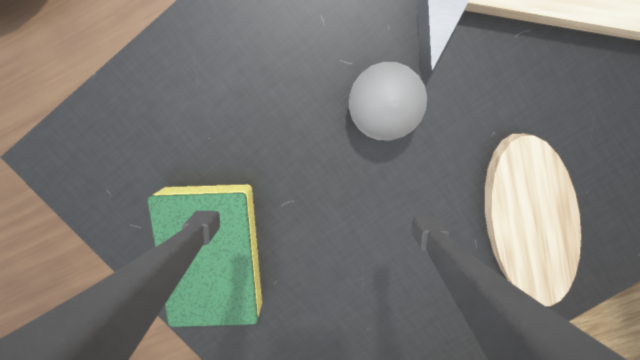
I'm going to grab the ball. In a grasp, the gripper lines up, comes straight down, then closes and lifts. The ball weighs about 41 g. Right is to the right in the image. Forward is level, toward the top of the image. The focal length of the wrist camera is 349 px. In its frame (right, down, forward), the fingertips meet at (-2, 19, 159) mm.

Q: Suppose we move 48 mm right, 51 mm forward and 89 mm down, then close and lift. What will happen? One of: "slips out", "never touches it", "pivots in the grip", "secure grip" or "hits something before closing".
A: secure grip

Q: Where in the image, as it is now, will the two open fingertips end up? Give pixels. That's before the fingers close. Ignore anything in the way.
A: (324, 98) and (454, 102)

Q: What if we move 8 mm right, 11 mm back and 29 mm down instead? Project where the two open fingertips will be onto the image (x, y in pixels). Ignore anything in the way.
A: (250, 219) and (410, 224)

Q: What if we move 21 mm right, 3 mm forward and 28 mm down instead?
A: (274, 195) and (438, 200)

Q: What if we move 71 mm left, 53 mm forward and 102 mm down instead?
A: (152, 94) and (277, 98)

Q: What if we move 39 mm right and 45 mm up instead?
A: (300, 269) and (562, 277)
